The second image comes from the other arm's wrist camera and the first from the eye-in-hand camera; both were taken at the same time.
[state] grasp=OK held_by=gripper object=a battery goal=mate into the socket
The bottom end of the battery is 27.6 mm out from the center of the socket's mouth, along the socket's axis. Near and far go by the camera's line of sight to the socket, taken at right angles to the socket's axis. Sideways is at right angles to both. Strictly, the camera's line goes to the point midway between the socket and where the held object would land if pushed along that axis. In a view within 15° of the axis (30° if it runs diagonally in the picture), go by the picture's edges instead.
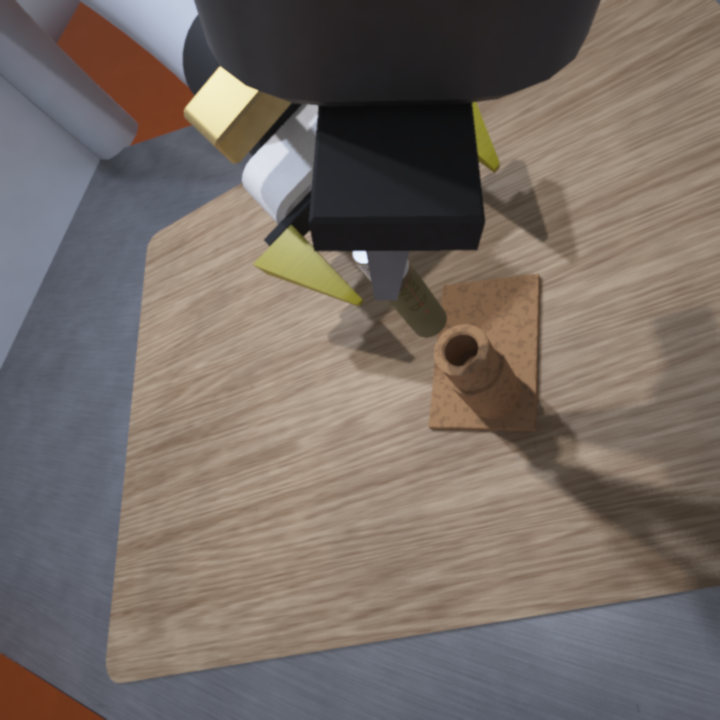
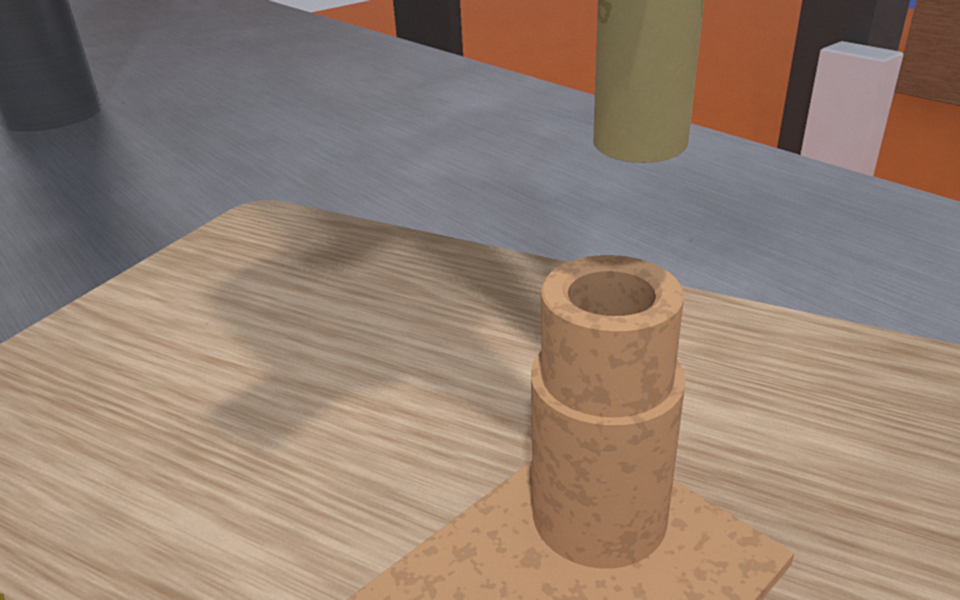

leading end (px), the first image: (430, 322)
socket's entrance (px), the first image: (460, 349)
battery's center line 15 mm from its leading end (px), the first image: (414, 302)
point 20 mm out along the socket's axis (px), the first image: (445, 329)
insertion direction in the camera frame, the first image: [0.46, 0.39, 0.80]
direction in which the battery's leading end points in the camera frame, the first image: [0.49, 0.43, 0.76]
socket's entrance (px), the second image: (611, 288)
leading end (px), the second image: (640, 143)
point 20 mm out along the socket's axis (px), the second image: (617, 183)
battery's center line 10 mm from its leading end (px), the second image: (644, 80)
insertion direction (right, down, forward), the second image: [0.05, 0.84, 0.54]
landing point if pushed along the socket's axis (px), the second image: (629, 295)
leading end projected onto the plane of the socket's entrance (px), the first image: (452, 350)

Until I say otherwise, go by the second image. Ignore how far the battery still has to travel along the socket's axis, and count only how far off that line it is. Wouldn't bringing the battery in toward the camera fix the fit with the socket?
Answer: No

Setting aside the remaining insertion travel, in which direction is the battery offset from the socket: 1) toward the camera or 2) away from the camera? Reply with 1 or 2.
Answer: 1

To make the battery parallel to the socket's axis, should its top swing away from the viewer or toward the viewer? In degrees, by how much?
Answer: 3 degrees away

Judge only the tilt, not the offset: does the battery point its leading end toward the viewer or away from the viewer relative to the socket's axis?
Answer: away

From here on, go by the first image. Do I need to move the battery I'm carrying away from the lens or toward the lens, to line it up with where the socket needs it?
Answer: I need to move it toward the lens.

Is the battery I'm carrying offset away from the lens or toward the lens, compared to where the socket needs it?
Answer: It's offset away from the lens.
